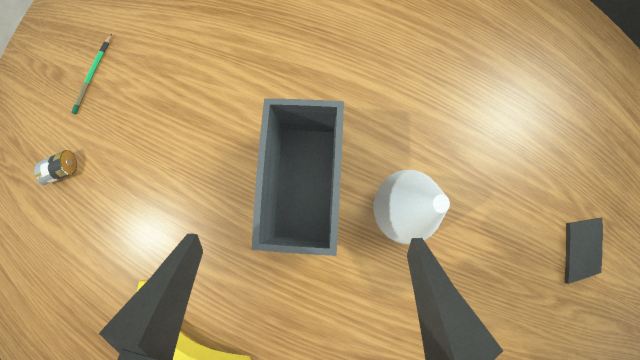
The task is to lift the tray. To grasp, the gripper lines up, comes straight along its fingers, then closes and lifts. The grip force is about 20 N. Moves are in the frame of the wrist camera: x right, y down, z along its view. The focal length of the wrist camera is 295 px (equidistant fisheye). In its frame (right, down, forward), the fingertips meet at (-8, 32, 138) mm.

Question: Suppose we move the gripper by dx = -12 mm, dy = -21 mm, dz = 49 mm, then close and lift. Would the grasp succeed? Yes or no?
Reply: Yes
